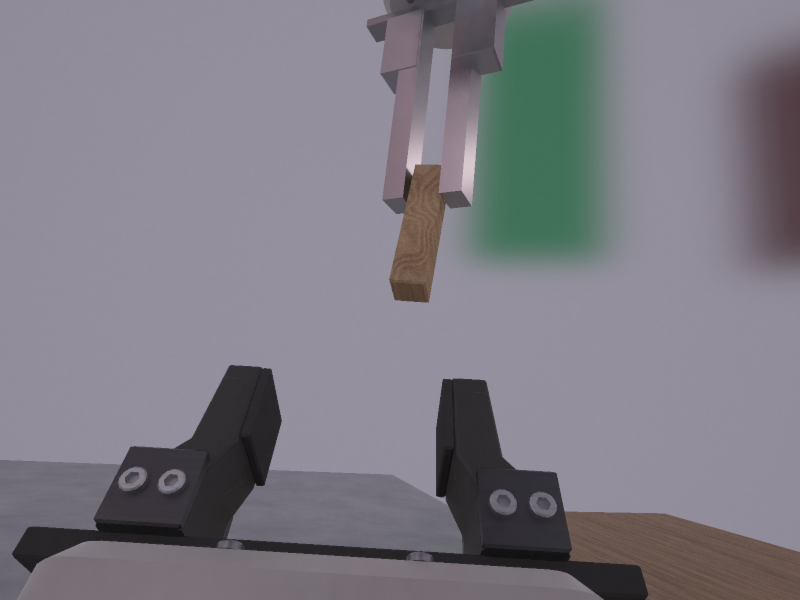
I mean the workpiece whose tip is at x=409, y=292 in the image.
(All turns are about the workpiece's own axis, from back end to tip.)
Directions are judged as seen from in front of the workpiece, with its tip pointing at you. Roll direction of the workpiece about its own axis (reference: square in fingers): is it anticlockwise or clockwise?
clockwise
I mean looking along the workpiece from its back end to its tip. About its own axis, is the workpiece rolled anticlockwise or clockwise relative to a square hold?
anticlockwise
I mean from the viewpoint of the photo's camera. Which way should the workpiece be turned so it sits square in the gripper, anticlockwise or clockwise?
anticlockwise
